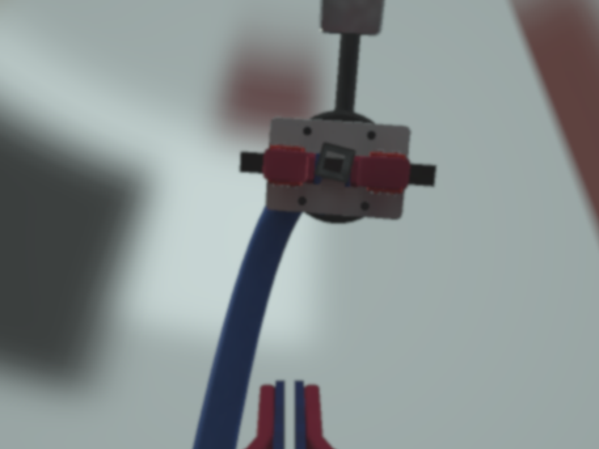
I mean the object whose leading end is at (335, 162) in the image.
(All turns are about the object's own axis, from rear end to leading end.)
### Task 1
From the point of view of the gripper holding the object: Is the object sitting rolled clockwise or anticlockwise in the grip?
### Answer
anticlockwise

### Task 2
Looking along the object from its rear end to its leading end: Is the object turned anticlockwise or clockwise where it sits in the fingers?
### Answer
anticlockwise

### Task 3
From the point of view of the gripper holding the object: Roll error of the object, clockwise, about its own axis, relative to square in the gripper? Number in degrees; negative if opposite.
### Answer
-11

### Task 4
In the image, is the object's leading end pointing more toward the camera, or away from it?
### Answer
toward

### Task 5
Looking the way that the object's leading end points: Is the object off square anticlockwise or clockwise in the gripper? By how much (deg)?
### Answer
anticlockwise, 11°
